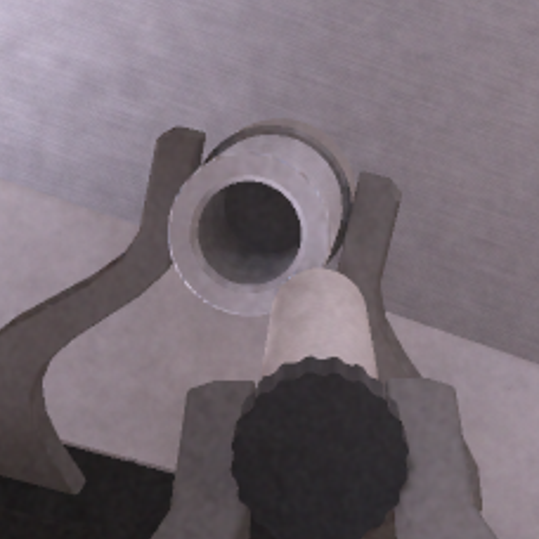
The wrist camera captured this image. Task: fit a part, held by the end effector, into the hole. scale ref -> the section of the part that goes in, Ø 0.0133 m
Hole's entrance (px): (248, 234)
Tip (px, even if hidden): (318, 314)
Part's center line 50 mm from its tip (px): (319, 441)
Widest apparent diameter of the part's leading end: 86 px
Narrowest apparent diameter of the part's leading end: 85 px
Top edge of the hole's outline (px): (248, 181)
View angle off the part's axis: 13.9°
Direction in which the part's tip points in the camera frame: [0.00, -0.02, 1.00]
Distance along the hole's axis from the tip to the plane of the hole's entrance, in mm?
Unclear when looking along the axis: roughly 0 to 6 mm. A look from the side would settle it.
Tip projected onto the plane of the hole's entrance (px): (319, 312)
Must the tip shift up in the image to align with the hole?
Yes
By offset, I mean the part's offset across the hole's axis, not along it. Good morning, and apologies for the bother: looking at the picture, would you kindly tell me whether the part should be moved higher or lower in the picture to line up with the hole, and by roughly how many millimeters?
Higher, by 10.8 mm
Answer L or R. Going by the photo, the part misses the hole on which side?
R
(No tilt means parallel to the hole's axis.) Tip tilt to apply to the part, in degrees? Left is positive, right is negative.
-4.9°
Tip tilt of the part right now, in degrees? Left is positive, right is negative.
+4.9°
